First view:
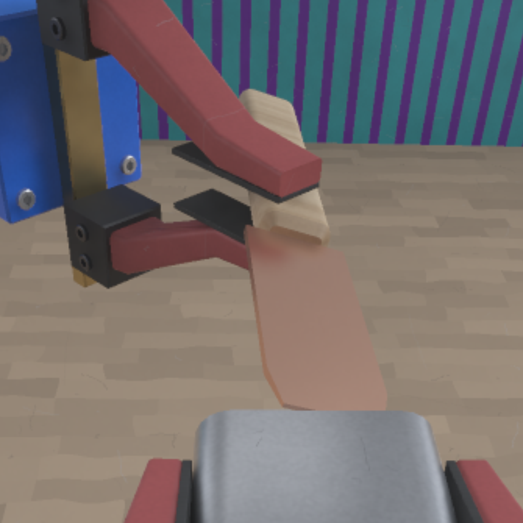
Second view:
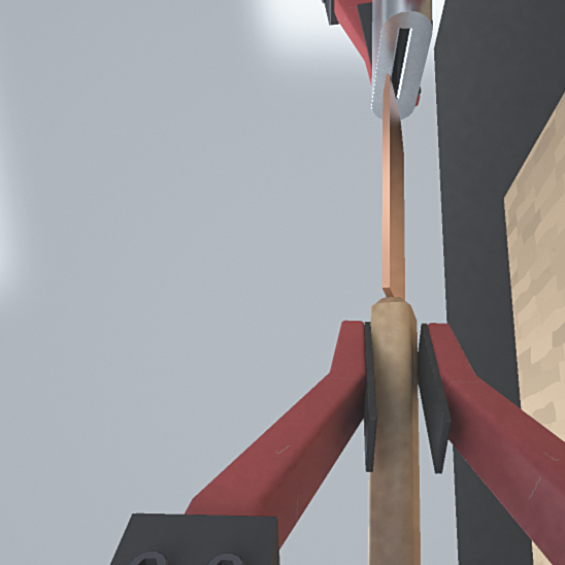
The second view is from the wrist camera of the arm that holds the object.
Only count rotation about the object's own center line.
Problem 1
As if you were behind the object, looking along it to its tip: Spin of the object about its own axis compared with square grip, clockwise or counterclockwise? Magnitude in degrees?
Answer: 16.0° counterclockwise
